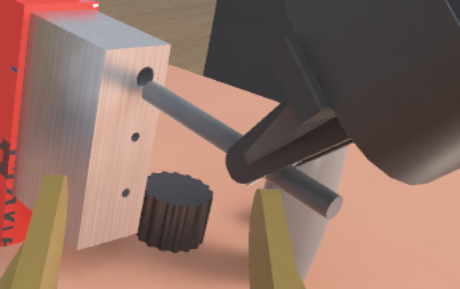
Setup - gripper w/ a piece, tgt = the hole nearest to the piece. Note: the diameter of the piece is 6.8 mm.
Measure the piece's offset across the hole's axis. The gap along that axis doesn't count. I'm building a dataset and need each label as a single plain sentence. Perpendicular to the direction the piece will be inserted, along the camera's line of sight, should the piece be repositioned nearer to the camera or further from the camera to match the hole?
It should be repositioned nearer to the camera.

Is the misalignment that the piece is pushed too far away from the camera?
Yes

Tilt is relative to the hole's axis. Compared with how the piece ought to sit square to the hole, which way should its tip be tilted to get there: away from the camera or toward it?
Away from the camera

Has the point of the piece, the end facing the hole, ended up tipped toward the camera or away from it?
Toward the camera

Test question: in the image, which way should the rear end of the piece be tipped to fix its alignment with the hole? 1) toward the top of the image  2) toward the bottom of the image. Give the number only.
1

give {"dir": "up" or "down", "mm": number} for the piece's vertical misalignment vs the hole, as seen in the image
{"dir": "down", "mm": 3.1}

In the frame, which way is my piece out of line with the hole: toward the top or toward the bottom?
bottom

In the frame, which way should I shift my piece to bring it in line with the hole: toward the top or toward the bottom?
top
